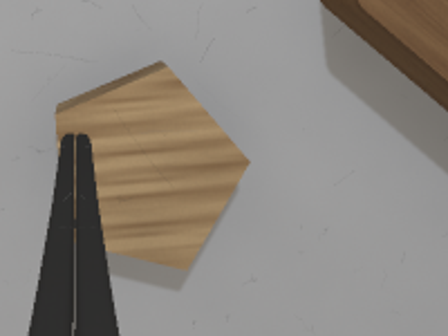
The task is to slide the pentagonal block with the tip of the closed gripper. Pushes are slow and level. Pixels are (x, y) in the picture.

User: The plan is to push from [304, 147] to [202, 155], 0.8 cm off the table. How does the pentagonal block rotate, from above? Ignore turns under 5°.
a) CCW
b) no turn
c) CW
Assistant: b
